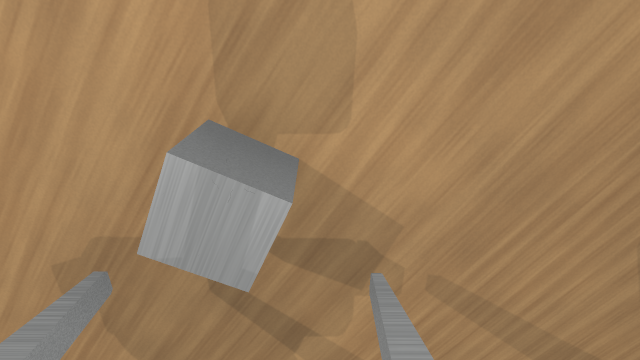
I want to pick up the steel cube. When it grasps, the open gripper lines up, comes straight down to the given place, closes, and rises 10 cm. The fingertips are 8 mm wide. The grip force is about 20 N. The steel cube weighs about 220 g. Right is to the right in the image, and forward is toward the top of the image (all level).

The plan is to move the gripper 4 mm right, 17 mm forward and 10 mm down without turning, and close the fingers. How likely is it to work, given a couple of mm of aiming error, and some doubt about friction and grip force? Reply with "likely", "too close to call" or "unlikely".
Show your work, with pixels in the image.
Open fingertips: (127, 213) and (381, 215)
Their height above the table: 11 mm
Way in: clear.
The fingers overlap it by 19 mm from their tips.
Width at the pads: 33 mm
Once gripped, the pads press on it about 10° from head-on.
Weight: about 220 g
Center of mass: (227, 200), 8 mm horizontally from the middle of where it's gripped
The pads can hold that.
Answer: likely

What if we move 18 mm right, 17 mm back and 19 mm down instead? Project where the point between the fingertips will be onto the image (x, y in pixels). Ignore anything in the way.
(302, 281)
